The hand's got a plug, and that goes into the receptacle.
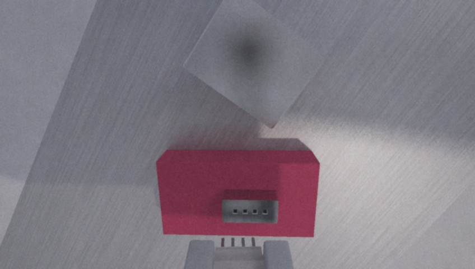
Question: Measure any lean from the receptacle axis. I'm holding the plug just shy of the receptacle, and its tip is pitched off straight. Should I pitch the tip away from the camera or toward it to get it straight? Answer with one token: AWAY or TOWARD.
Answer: TOWARD
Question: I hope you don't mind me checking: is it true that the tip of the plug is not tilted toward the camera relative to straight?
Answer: Yes
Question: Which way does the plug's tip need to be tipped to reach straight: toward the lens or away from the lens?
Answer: Toward the lens, by 4°.
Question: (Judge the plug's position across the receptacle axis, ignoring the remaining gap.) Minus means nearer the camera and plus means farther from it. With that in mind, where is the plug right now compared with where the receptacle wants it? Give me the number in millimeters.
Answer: +12.9 mm
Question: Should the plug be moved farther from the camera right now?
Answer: No
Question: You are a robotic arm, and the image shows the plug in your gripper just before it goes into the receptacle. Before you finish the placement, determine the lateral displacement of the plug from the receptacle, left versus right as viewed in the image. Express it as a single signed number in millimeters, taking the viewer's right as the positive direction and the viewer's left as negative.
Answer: -5.8 mm
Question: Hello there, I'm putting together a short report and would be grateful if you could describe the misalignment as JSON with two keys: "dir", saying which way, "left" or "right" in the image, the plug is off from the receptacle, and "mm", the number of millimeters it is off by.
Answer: {"dir": "left", "mm": 5.8}
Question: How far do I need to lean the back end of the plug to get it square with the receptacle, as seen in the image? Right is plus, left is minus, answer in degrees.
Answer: -3°
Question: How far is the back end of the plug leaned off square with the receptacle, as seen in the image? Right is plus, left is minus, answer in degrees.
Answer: 3°
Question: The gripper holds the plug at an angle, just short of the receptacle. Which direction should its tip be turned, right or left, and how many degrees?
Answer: Right, 3 degrees
